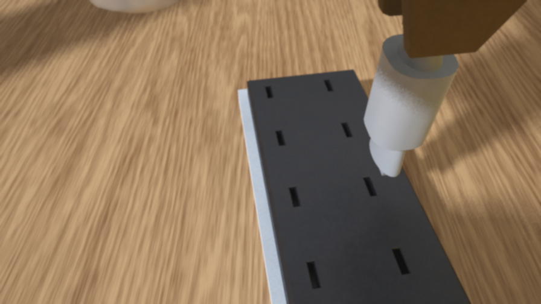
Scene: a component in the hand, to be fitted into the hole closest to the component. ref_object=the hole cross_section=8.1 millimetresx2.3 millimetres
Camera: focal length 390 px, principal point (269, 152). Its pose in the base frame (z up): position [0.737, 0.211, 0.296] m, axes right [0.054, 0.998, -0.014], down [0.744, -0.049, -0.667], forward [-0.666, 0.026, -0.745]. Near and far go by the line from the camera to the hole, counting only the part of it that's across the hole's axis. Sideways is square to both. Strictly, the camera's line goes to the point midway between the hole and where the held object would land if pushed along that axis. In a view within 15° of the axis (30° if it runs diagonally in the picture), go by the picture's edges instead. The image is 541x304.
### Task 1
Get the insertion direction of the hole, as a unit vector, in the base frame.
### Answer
[0.00, 0.00, -1.00]
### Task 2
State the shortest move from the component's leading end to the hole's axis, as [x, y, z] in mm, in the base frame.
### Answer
[0.1, -1.6, 0.0]
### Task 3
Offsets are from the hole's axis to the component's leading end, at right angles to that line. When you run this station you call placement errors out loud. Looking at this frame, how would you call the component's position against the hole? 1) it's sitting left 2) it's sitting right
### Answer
2
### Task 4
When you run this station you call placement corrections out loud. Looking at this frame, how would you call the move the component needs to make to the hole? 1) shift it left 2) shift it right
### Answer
1
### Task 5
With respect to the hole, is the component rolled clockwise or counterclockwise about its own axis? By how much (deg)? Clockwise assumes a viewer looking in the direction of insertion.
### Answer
clockwise, 1°
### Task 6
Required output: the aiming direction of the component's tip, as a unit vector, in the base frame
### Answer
[-0.04, 0.00, -1.00]
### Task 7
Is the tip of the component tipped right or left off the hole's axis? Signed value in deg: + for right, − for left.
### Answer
-1
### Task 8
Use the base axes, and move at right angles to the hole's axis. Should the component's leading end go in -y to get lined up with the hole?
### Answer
yes
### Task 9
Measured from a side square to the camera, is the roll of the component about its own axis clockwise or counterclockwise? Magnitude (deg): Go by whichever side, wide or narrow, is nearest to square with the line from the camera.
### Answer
counterclockwise, 32°
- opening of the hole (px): (370, 185)
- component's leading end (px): (380, 167)
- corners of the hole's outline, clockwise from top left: (363, 177), (369, 176), (377, 194), (370, 195)
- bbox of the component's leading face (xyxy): [375, 158, 386, 176]
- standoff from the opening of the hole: 9.8 mm
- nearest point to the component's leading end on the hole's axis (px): (375, 167)
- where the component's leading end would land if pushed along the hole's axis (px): (374, 185)
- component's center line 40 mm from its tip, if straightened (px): (412, 63)
